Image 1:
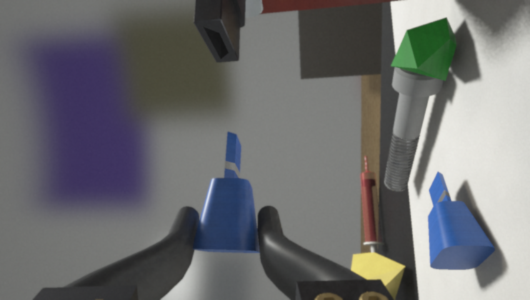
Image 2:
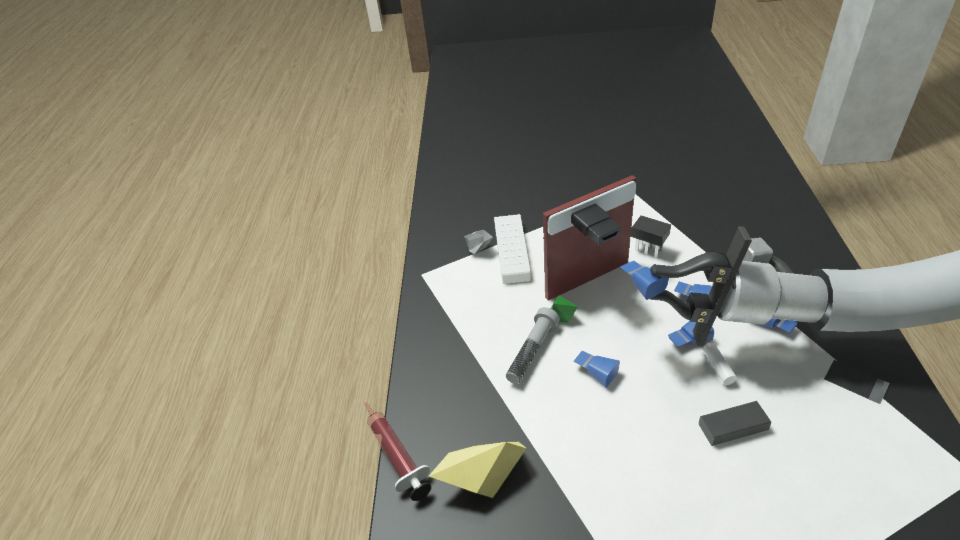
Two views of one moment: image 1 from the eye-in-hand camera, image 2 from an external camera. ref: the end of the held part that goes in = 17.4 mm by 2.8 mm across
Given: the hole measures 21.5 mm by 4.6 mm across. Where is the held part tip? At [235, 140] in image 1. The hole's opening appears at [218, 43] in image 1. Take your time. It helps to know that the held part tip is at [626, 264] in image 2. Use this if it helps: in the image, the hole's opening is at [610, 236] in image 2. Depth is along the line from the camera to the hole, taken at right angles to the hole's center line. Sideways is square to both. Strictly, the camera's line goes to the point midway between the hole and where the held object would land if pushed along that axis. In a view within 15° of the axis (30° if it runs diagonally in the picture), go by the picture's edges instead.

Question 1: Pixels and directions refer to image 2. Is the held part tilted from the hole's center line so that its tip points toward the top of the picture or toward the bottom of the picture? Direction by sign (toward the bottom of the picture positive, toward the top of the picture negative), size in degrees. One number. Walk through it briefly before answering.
Tip at [626, 264]
30 mm back along its center line: [649, 282]
If it were straight, that would be at [647, 283]
The difference has a component of 2.3 px toward the top of the picture
At about 1.13 px/mm, that's 2.3 / 1.13 = 2.0 mm
Its rear end leans asin(2.0 / 30) = 4° that way, so its tip points toward the bottom of the picture
=> 4
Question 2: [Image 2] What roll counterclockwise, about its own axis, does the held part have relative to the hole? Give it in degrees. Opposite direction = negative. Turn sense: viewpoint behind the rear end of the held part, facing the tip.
-5
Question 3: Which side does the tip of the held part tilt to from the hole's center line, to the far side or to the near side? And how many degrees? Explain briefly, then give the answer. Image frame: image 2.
If it were straight, the held part would be seen about 56° from end-on
It's seen about 59° from end-on
Its rear end leans 59 - 56 = 3° to the far side, so its tip points to the near side
=> 3° to the near side
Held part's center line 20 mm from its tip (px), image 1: [232, 193]
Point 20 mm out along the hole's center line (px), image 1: [215, 92]
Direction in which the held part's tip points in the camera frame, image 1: [0.03, -0.94, 0.33]
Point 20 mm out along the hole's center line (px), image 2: [623, 247]
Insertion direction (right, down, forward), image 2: [-0.48, -0.57, 0.67]
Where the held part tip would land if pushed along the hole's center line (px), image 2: [603, 243]
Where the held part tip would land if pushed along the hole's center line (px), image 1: [238, 53]
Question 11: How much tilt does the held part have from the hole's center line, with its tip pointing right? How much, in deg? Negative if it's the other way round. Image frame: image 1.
2
